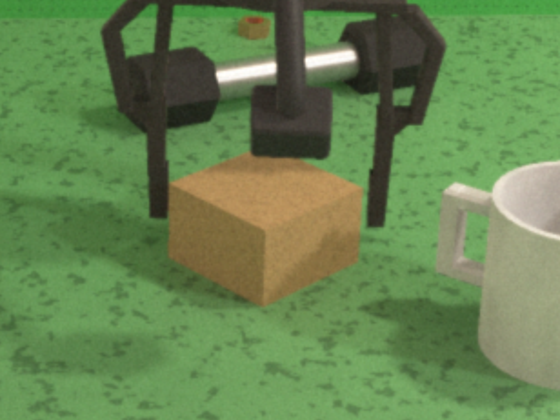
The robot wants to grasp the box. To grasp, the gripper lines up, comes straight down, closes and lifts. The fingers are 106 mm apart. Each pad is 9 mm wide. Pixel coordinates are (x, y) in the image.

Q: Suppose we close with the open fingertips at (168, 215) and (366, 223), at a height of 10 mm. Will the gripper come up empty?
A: Yes
